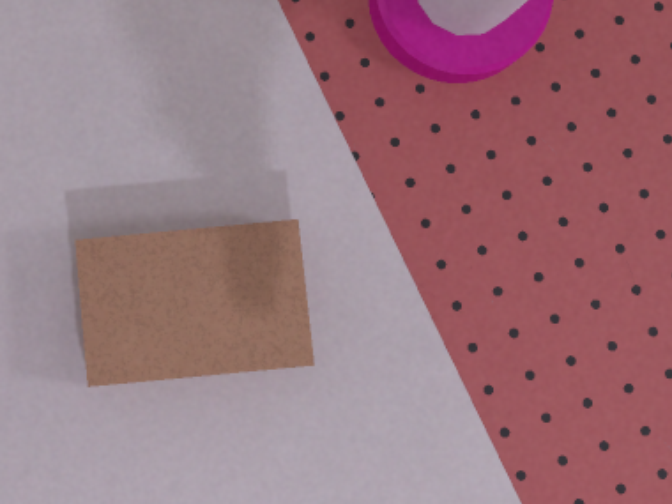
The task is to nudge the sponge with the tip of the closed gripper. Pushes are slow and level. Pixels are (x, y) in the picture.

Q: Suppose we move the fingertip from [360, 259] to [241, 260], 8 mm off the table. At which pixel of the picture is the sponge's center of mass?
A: [192, 303]

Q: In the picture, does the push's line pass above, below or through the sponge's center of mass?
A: Above it

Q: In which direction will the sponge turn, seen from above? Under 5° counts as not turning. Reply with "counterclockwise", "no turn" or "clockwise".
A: counterclockwise
